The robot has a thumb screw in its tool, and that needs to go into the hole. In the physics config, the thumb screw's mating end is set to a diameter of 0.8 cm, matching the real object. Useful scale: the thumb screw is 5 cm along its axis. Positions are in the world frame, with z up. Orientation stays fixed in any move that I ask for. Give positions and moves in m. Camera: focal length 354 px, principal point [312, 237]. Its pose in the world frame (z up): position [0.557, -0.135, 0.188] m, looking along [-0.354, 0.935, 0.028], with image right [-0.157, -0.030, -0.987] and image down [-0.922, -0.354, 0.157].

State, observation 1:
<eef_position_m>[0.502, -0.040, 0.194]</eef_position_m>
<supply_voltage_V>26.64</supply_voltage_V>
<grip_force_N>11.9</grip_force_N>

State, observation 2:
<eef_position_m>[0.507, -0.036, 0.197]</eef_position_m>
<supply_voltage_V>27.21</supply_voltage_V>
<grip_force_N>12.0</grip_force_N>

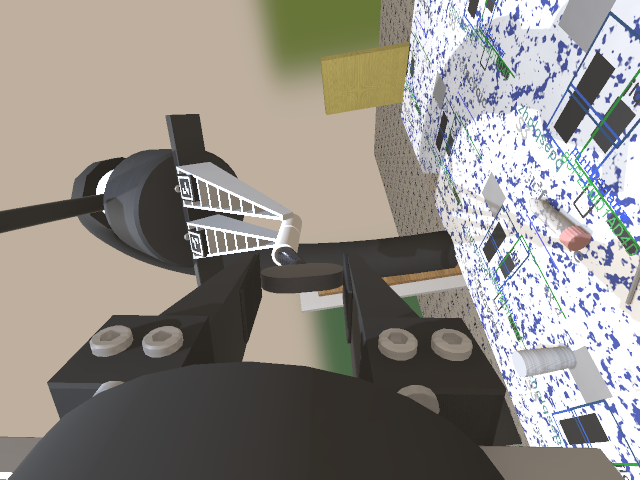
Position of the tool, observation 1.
[0.502, -0.040, 0.194]
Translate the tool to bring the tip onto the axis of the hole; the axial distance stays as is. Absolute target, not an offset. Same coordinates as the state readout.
[0.506, -0.036, 0.198]
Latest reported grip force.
12.0 N
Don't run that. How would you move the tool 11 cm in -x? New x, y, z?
[0.397, -0.036, 0.197]
